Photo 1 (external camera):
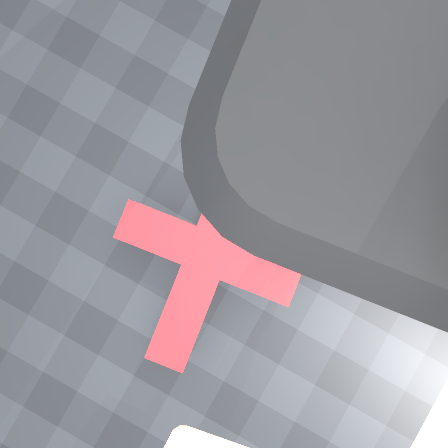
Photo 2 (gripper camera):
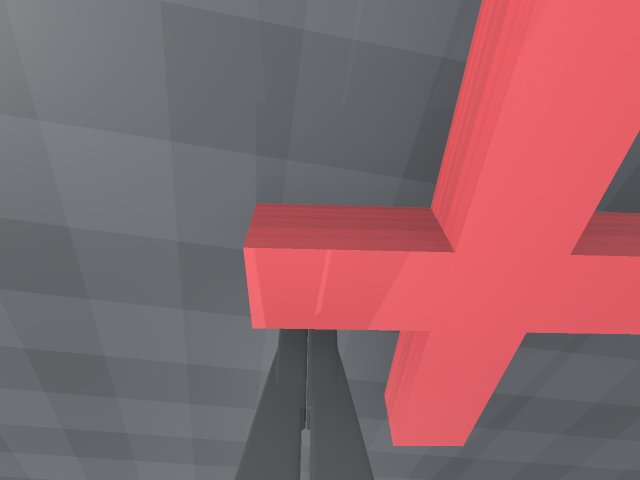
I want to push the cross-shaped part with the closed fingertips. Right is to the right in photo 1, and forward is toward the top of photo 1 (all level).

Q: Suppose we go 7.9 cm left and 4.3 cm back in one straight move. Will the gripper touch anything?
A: Yes
